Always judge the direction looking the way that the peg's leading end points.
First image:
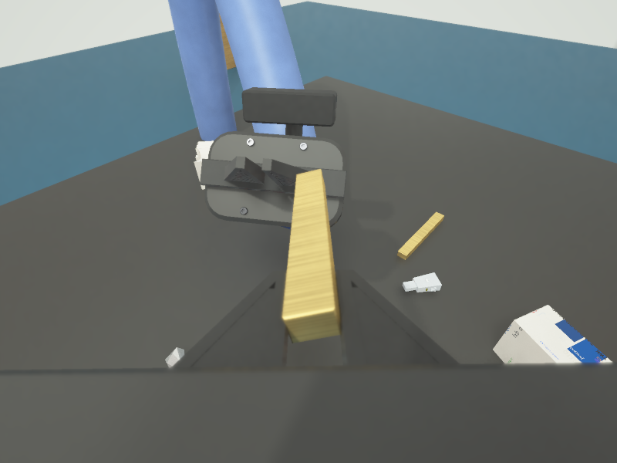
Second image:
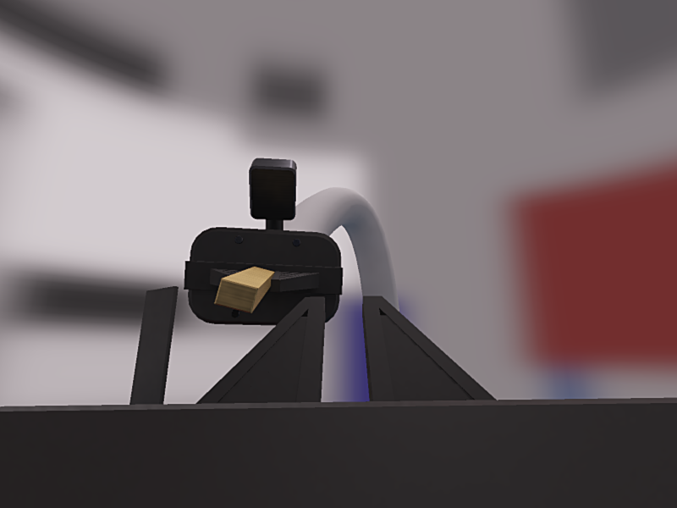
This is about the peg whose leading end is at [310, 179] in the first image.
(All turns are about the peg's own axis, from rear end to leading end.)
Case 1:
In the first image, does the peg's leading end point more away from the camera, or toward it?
Away
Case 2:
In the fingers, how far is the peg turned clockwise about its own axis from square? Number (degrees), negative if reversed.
-13
